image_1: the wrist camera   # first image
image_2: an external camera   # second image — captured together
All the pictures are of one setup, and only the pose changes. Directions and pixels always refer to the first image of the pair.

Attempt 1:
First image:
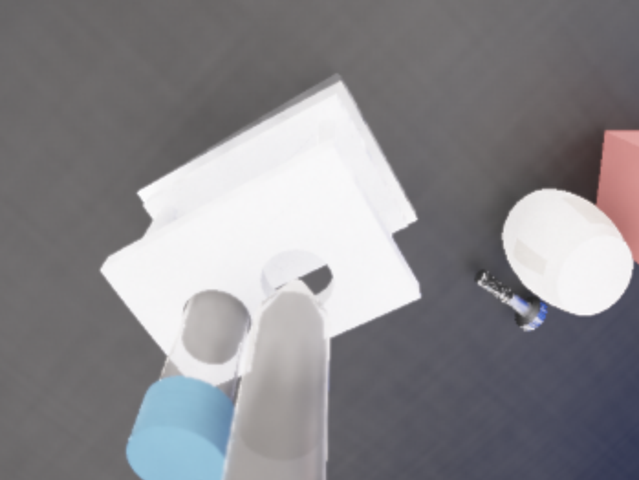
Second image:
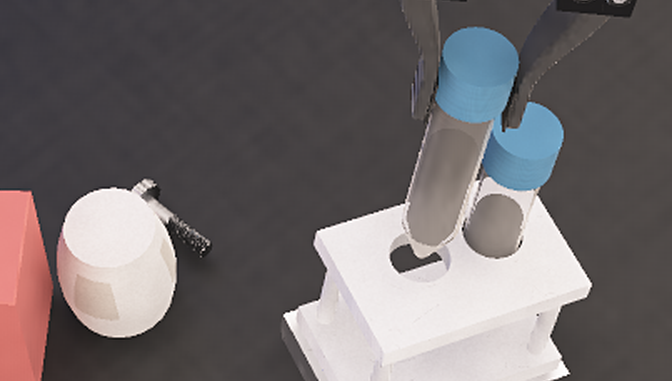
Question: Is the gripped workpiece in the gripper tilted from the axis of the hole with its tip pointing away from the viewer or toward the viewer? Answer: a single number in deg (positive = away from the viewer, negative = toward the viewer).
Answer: 0
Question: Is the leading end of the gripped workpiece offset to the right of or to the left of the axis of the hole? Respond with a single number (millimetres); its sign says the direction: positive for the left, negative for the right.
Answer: 0.0
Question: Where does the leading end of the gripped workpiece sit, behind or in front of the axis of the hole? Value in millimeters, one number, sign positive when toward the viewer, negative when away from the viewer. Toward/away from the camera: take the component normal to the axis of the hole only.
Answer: 0.0
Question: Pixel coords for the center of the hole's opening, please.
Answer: (297, 282)
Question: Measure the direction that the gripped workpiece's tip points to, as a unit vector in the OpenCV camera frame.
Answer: [-0.04, -0.41, 0.91]

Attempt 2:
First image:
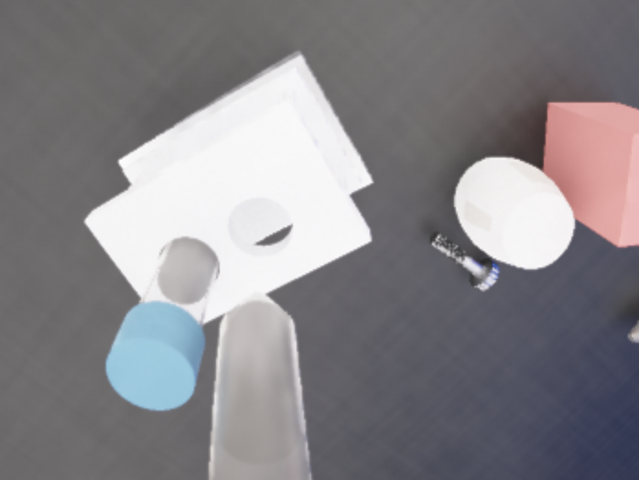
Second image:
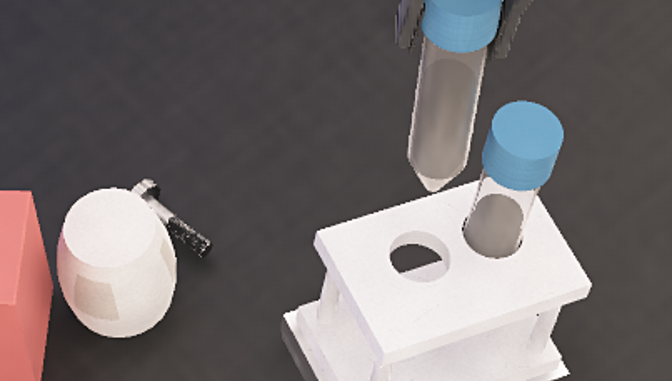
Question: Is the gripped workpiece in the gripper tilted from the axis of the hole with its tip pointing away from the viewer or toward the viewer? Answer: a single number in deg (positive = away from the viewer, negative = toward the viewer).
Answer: 3
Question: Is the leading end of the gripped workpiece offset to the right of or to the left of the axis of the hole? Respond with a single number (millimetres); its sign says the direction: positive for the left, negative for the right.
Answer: -2.2
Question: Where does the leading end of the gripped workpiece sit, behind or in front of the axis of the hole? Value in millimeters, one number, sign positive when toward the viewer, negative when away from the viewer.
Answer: -6.4
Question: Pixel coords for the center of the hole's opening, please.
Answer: (260, 227)
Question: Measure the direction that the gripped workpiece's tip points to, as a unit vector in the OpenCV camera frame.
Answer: [-0.17, -0.36, 0.92]
